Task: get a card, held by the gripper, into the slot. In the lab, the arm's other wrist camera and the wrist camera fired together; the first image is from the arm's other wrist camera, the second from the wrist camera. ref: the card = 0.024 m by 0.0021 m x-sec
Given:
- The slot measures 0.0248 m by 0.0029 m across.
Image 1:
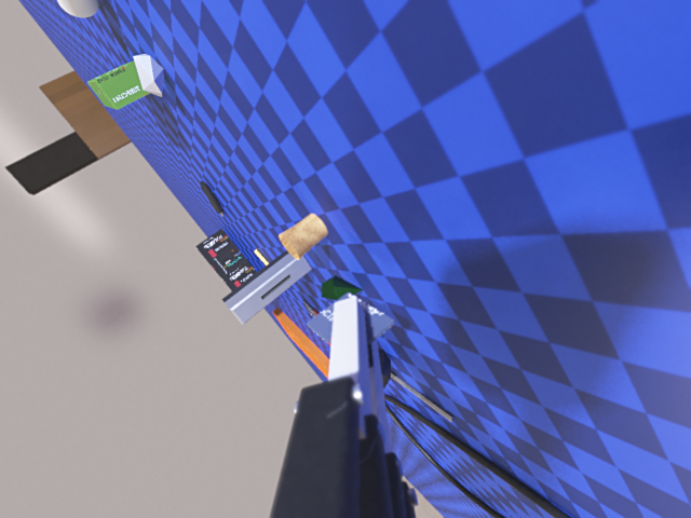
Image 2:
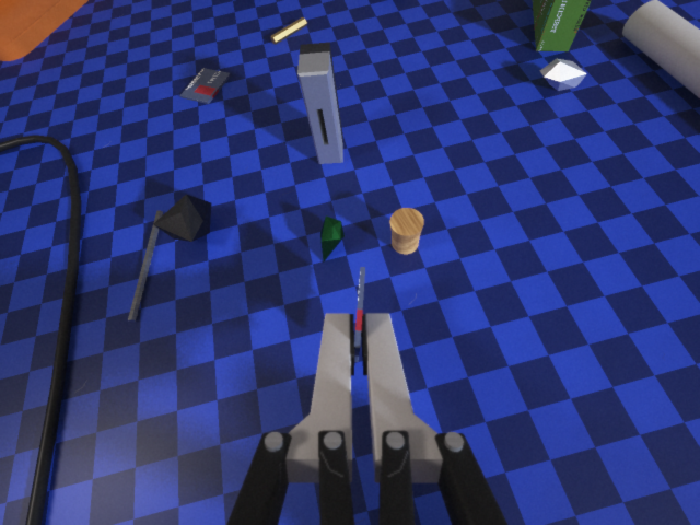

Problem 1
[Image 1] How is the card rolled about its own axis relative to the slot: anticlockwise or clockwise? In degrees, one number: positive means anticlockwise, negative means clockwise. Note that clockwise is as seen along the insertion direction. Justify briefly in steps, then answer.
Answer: Across its leading end, its midline runs from [306, 324] to [348, 293]
Matched to the slot, that would run from [308, 326] to [347, 291]
So it's rolled about 6° clockwise
Final answer: -6
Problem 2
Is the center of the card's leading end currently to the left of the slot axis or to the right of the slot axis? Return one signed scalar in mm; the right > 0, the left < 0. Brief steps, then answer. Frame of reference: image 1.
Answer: Leading end at [328, 308], slot at [276, 287]
Gap along the axis ≈ 89.8 mm
Pushed straight in, it lands at [261, 264]
Its miss has a component of 13.8 px to the left
Scale that way ≈ 1.45 px/mm
Offset = 13.8 / 1.45 = 9.5 mm
Final answer: -9.5
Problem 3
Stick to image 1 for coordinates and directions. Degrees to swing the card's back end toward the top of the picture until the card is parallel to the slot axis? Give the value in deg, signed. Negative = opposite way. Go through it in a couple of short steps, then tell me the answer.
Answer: Leading end at [328, 308]
30 mm back along its center line: [368, 338]
If it were straight, that would be at [366, 334]
The difference has a component of 4.8 px toward the bottom of the picture
At about 2.38 px/mm, that's 4.8 / 2.38 = 2.0 mm
Its back end leans asin(2.0 / 30) = 4° that way, so its leading end points toward the top of the picture
Final answer: 4
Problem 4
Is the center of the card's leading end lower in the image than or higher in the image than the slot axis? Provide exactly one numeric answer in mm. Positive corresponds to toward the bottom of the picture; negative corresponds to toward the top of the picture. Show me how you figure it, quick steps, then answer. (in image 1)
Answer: Leading end at [328, 308], slot at [276, 287]
Gap along the axis ≈ 89.8 mm
Pushed straight in, it lands at [261, 264]
Its miss has a component of 25.0 px toward the top of the picture
Scale that way ≈ 1.43 px/mm
Offset = 25.0 / 1.43 = 17.5 mm
Final answer: -17.5
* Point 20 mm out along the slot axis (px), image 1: [288, 295]
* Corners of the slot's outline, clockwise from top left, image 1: [260, 297], [289, 274], [291, 277], [263, 300]
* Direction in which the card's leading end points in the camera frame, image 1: [-0.56, -0.27, 0.78]
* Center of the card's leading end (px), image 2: [361, 279]
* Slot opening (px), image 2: [322, 128]
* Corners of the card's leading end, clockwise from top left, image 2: [360, 266], [365, 266], [363, 290], [358, 289]
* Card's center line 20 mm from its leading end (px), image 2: [358, 324]
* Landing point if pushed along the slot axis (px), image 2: [359, 126]
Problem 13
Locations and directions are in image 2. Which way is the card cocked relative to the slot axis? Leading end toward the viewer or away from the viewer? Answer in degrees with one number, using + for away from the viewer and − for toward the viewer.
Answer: 0
